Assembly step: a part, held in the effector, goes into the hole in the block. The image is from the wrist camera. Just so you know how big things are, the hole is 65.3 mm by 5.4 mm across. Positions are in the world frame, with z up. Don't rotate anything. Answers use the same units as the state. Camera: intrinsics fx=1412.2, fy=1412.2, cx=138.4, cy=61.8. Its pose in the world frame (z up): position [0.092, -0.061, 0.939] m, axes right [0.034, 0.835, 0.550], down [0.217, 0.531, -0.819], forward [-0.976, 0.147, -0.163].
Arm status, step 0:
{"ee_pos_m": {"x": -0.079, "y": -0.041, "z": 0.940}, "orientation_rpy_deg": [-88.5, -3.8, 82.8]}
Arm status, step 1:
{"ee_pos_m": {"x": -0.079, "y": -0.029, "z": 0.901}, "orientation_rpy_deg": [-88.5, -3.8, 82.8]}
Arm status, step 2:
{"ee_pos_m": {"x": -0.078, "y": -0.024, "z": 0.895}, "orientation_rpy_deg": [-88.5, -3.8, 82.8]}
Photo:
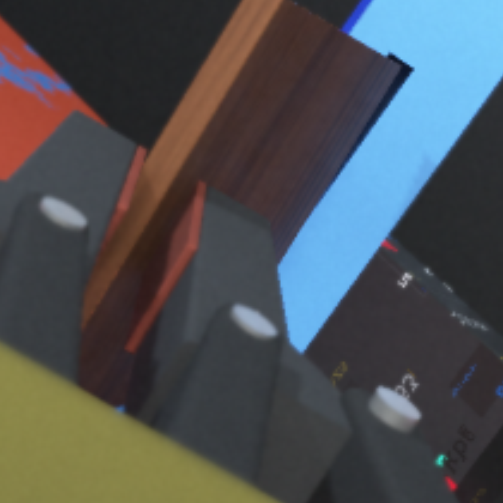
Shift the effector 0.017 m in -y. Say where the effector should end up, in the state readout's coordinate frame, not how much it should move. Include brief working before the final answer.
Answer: Now at {"x": -0.078, "y": -0.024, "z": 0.895}
Move by {"x": 0.000, "y": -0.017, "z": 0.000}
x: -0.078 + 0.000 = -0.078
y: -0.024 - 0.017 = -0.041
z: 0.895 + 0.000 = 0.895
So: {"x": -0.078, "y": -0.041, "z": 0.895}
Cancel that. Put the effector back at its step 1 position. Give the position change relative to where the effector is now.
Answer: {"x": -0.001, "y": -0.005, "z": 0.006}
